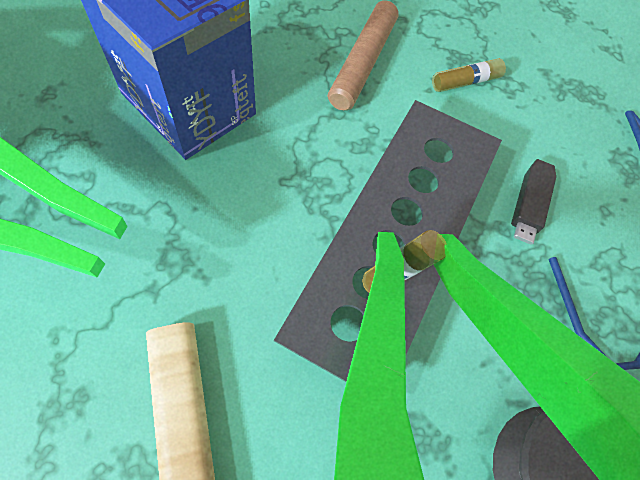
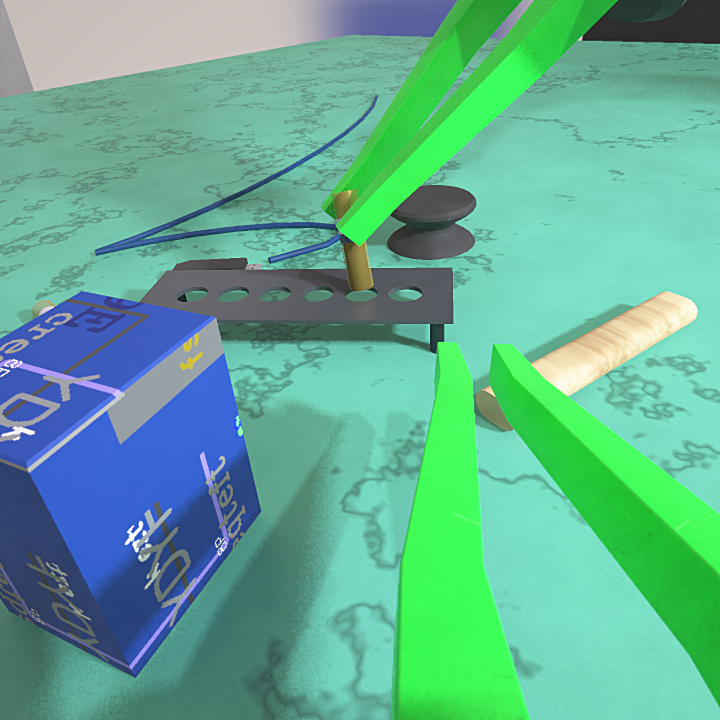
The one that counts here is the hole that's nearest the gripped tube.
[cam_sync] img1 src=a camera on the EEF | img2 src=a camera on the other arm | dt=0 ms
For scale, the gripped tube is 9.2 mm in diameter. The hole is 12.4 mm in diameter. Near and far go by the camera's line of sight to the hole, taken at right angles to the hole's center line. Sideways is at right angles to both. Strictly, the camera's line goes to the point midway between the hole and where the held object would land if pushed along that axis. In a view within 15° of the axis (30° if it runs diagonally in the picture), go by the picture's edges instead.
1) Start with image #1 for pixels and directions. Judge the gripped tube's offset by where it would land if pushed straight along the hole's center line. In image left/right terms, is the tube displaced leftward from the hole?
No
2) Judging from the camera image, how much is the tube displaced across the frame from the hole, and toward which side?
1.0 mm toward the right
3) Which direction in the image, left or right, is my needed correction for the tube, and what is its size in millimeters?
Left, 1.0 mm
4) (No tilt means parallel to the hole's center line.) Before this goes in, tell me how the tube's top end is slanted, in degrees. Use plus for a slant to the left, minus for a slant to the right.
-16.2°
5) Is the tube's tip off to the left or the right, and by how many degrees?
The left, 16.2°
